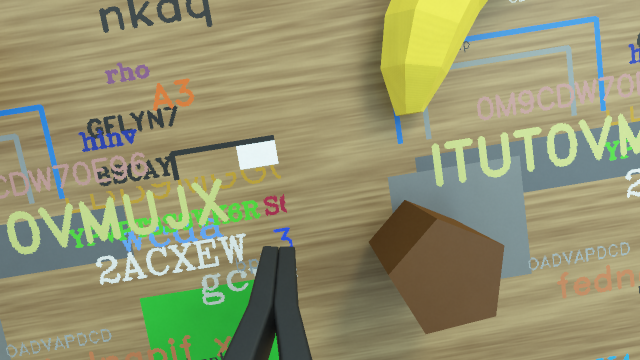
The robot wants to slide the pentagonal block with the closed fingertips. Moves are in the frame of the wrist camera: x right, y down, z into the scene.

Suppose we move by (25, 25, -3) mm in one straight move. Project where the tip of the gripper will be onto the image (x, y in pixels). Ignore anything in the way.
(348, 336)

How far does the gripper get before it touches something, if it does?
All the way
